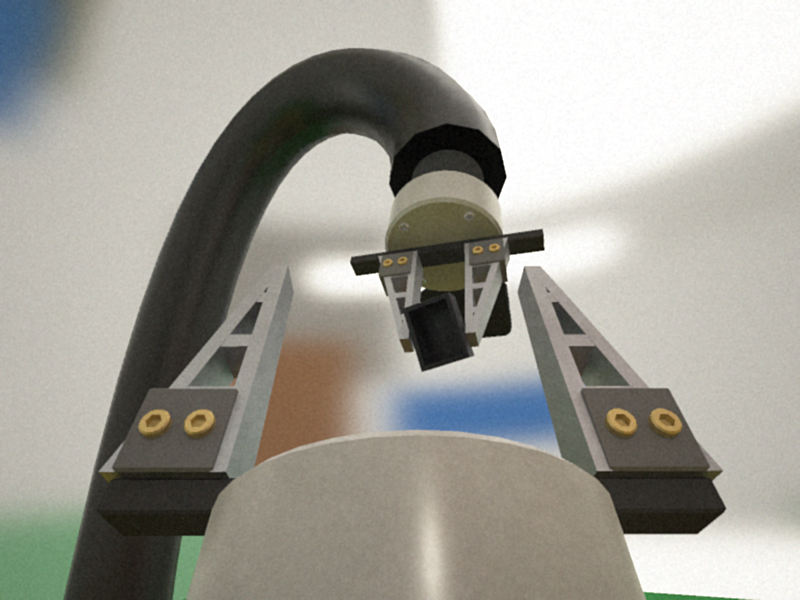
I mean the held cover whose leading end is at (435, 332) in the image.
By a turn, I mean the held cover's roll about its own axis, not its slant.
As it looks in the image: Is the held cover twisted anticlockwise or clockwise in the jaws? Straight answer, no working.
Anticlockwise
